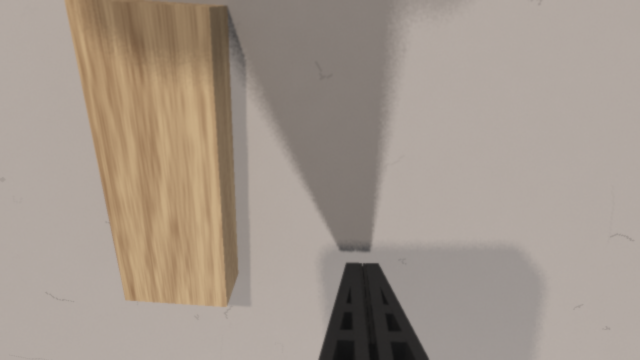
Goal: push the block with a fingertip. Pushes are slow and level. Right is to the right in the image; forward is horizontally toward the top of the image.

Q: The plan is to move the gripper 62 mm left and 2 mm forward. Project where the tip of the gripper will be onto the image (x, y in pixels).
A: [159, 266]

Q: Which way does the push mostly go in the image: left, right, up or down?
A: left

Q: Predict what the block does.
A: It slides, and turns clockwise by about 30° (seen from above).

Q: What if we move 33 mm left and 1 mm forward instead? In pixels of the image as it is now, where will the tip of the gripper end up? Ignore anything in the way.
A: [253, 272]

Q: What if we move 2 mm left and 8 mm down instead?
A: [354, 261]

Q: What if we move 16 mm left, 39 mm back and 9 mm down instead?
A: [312, 344]
